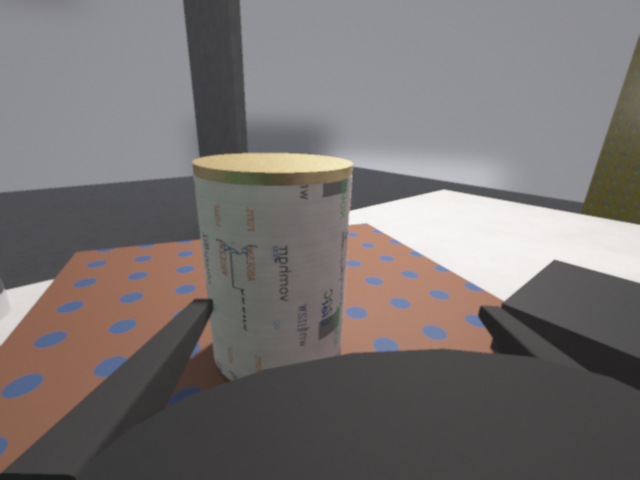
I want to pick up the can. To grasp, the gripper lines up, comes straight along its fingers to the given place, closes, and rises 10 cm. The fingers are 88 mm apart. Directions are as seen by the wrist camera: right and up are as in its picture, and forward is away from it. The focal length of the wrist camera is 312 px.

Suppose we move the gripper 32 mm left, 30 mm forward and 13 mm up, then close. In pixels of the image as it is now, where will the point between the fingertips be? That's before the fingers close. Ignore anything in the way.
[266, 262]

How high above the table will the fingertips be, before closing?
71 mm

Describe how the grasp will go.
It slips out as the fingers close.

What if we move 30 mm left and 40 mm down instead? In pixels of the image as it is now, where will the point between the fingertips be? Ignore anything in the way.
[256, 428]

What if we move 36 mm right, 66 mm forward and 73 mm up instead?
[402, 147]
